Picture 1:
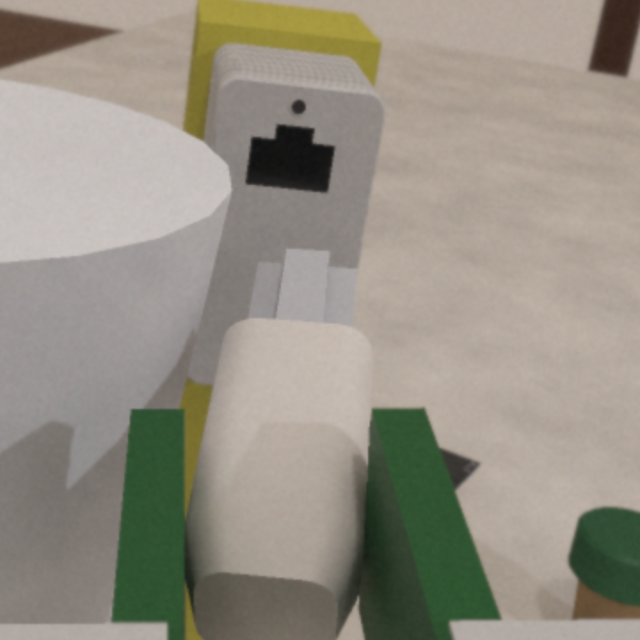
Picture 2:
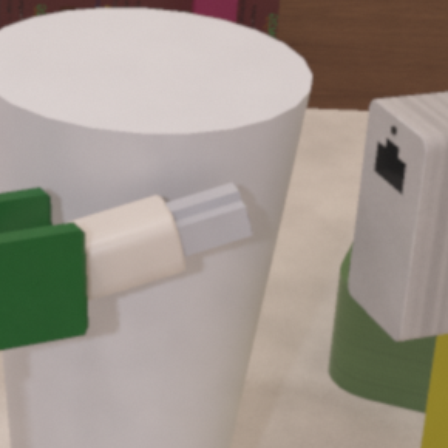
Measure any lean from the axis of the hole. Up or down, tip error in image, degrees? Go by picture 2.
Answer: Up 10°
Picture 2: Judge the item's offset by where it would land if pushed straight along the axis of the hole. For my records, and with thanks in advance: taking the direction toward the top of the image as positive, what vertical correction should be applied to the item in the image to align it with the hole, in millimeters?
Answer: +5.1 mm
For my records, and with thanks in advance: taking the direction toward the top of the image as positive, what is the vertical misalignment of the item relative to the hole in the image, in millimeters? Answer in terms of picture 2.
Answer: -5.1 mm
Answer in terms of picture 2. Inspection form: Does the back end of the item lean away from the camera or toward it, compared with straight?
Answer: The back end leans 14° away from the camera.
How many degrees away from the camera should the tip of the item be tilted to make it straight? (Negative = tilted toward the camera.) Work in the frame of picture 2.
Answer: 14°
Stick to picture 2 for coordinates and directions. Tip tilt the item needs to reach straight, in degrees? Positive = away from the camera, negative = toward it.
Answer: +14°
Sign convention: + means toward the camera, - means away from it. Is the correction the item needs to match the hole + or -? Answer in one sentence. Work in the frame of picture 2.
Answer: The correction is +.
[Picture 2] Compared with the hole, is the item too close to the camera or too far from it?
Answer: Too far
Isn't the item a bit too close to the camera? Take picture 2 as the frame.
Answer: No
